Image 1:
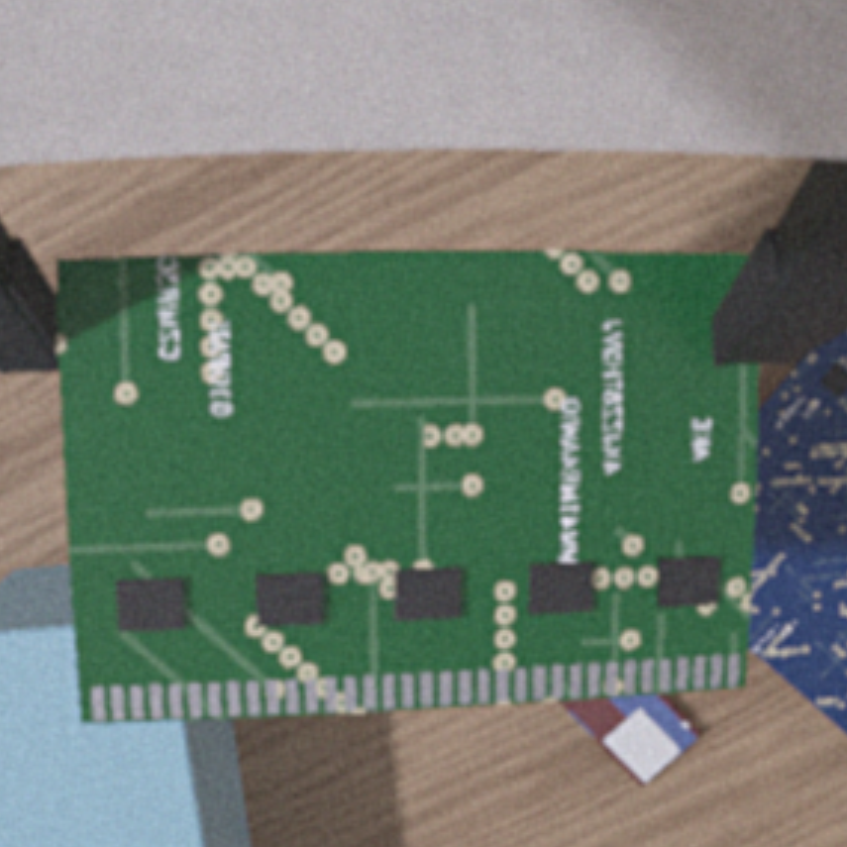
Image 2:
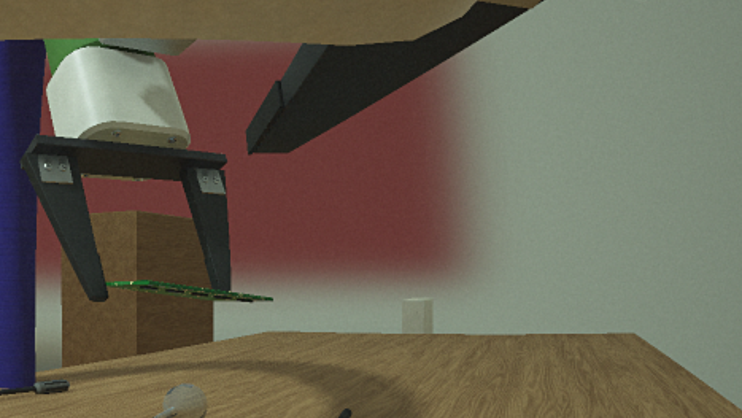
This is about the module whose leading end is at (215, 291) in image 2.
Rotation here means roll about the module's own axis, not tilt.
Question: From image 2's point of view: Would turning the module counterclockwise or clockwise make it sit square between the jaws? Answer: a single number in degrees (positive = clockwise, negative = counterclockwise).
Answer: -7
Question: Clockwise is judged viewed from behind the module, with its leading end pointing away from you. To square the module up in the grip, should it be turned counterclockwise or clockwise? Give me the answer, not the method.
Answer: Clockwise
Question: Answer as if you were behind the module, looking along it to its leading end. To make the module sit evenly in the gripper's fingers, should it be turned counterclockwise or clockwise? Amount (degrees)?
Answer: Clockwise, 7 deg
